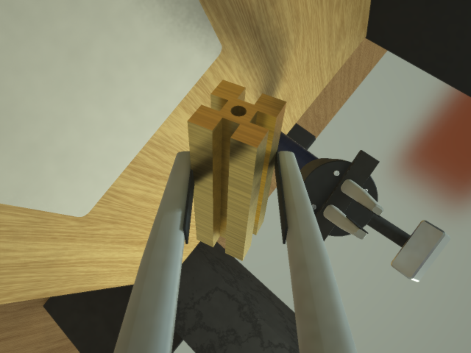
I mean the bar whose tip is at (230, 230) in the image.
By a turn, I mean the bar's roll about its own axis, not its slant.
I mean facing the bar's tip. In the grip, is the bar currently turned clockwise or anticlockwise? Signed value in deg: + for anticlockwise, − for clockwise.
26.3

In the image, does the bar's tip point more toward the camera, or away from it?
Away

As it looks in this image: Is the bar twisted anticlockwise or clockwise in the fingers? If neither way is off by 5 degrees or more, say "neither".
Clockwise

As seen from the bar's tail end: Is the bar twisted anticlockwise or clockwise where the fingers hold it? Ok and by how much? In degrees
26.3 degrees clockwise

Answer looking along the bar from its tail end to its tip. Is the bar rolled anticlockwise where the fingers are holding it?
No
